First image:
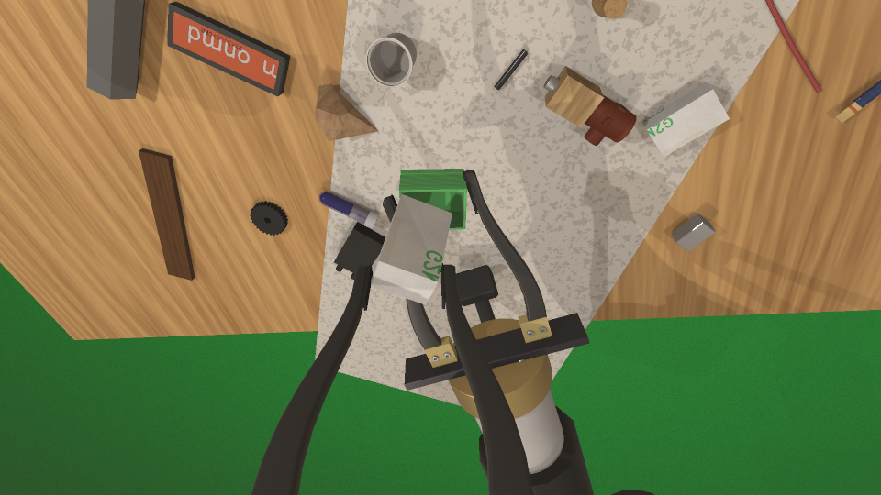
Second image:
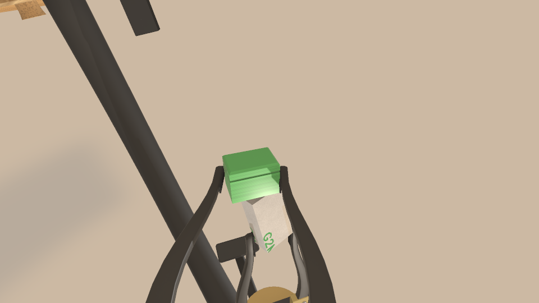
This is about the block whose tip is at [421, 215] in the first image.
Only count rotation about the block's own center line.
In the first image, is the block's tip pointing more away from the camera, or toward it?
away
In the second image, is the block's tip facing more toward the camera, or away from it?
toward
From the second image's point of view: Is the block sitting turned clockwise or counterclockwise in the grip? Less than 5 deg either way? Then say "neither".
counterclockwise
